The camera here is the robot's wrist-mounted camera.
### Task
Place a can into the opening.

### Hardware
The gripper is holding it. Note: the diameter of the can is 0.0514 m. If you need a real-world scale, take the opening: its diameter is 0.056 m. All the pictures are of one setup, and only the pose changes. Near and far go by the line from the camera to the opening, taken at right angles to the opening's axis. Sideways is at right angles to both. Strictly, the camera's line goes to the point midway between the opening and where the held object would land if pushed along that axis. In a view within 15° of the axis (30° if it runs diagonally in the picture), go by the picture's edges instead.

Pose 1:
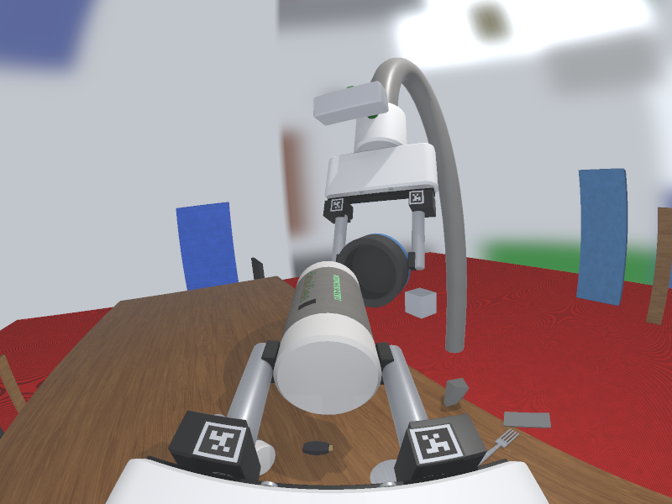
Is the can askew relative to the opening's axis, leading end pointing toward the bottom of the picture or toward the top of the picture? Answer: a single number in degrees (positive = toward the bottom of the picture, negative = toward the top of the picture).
-20.1
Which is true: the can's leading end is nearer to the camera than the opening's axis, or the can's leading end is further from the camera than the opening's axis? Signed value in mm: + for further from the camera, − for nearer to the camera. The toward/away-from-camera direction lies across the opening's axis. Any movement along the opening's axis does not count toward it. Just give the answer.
5.1
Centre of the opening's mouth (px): x=367, y=273
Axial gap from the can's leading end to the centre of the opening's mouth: 60.3 mm

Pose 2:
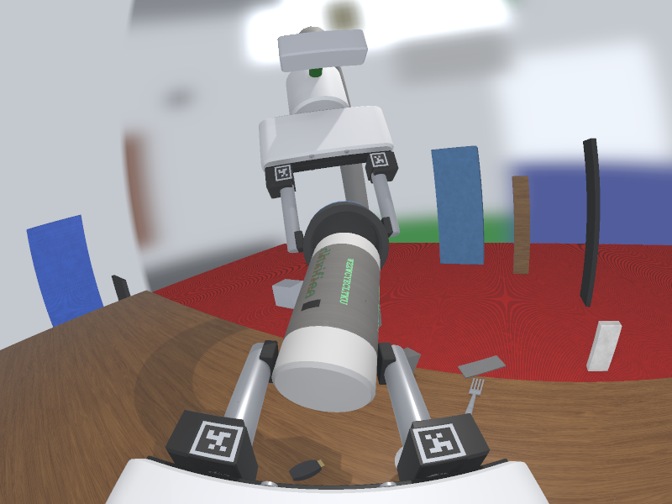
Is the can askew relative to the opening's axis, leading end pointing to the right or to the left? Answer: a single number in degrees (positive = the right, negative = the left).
12.9
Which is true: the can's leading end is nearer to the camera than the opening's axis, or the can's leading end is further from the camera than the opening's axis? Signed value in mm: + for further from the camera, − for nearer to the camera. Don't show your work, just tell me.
4.9
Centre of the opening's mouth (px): x=346, y=247
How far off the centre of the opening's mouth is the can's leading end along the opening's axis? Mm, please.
Can't tell exactly from nearly end-on: probably 4 to 28 mm. A look from the side would settle it.

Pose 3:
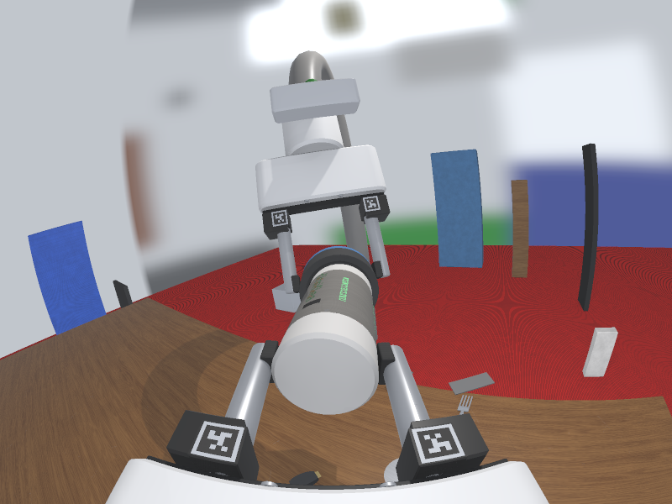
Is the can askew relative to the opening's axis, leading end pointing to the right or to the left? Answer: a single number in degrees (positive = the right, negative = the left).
6.1
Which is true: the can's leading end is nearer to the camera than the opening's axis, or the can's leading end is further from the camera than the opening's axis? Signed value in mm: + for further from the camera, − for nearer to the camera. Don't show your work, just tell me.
-8.1
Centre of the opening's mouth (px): x=339, y=292
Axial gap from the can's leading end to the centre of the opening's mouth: 19.7 mm

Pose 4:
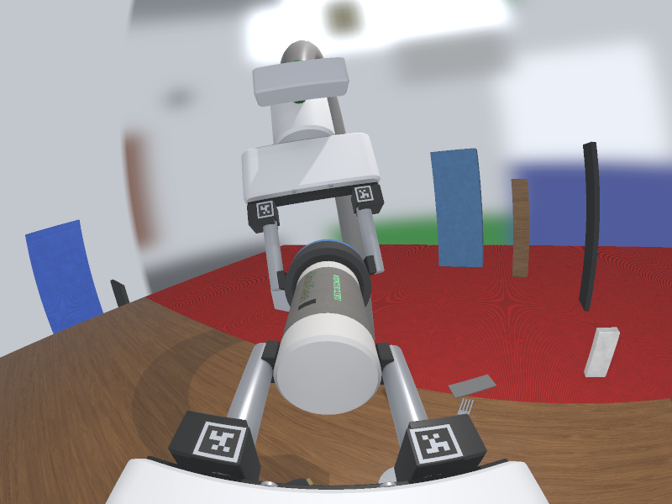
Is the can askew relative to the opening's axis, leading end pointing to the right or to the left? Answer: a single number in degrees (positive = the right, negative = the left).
0.0
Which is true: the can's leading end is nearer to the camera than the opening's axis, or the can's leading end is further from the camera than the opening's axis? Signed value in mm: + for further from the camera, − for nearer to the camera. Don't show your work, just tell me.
0.0
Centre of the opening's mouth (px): x=327, y=289
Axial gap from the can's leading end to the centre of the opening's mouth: 1.0 mm

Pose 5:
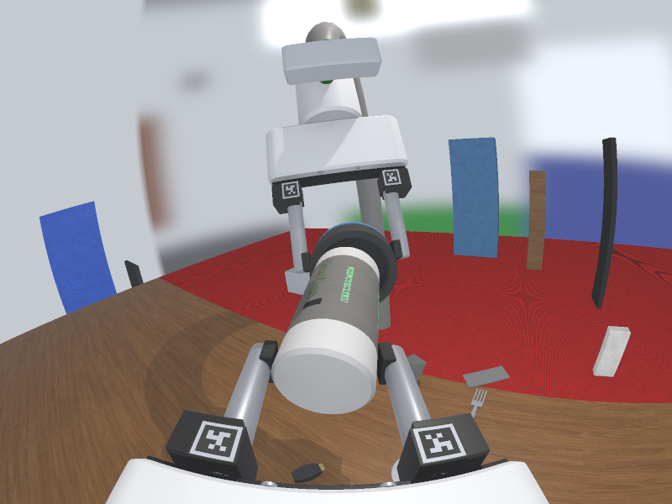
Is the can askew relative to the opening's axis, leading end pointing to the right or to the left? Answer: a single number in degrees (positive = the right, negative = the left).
6.6
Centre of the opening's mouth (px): x=353, y=273
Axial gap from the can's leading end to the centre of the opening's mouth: 4.2 mm

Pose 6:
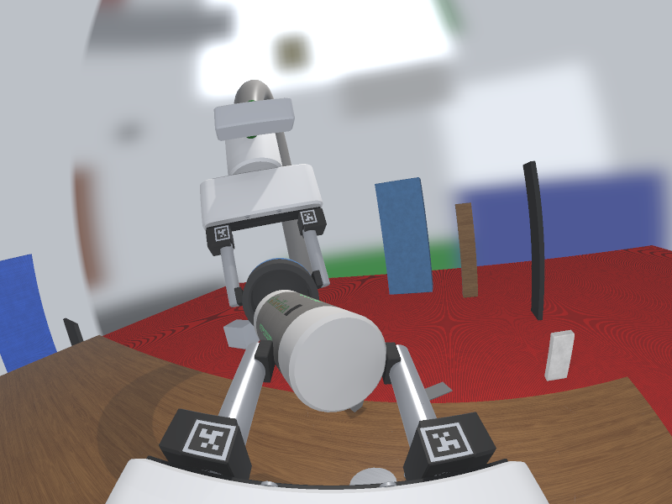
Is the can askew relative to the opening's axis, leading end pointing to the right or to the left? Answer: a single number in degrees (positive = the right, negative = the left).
-13.0
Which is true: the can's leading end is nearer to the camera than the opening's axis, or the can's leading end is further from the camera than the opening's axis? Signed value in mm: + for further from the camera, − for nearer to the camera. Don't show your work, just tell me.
7.0
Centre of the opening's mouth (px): x=280, y=301
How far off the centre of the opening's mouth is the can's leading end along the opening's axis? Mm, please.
Can't tell exactly at this size: probably 13 to 40 mm. A closer look would settle it.
